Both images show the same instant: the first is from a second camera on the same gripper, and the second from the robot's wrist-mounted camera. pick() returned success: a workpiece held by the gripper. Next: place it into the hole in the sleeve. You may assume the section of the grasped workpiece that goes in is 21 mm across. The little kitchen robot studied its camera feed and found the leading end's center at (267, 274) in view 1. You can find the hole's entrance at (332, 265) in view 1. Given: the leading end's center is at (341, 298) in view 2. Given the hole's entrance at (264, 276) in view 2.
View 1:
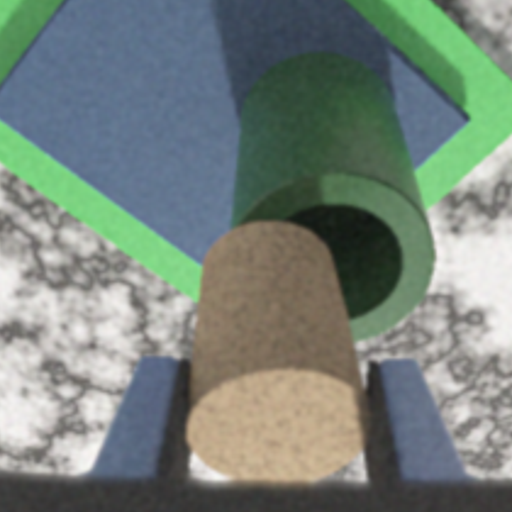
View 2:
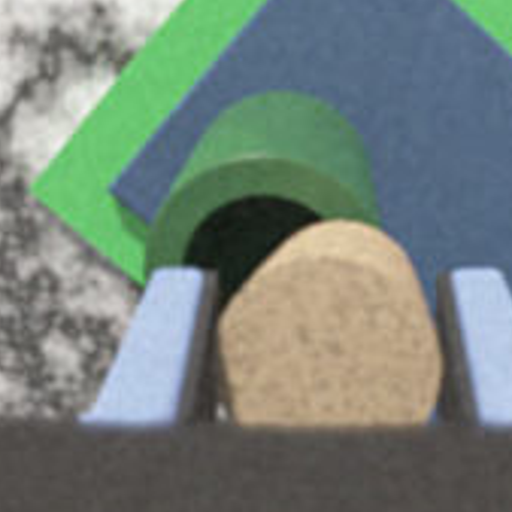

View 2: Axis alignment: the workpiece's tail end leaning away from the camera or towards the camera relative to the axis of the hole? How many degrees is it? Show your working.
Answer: Leading end at (341, 298)
20 mm back along its center line: (331, 342)
If it were straight, that would be at (343, 362)
The difference has a component of 18.5 px towards the camera
At about 8.73 px/mm, that's 18.5 / 8.73 = 2.1 mm
Its tail end leans asin(2.1 / 20) = 6° that way, so its leading end points away from the camera
So: Towards, 6°
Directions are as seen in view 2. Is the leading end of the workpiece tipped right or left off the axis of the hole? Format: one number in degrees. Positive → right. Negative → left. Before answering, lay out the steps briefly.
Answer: Leading end at (341, 298)
20 mm back along its center line: (331, 342)
If it were straight, that would be at (343, 362)
The difference has a component of 13.6 px left
At about 9.44 px/mm, that's 13.6 / 9.44 = 1.4 mm
Its tail end leans asin(1.4 / 20) = 4° that way, so its leading end points right
So: 4
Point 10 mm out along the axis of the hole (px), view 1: (335, 305)
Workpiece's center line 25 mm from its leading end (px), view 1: (277, 405)
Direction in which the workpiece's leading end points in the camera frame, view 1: [-0.06, -0.65, 0.76]
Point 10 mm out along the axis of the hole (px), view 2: (259, 303)
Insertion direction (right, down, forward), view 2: [0.00, -0.22, 0.98]
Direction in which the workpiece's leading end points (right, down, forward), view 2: [0.06, -0.11, 0.99]
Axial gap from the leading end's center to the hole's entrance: 4.4 mm
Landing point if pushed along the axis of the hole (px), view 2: (340, 286)
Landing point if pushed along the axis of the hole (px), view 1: (267, 257)
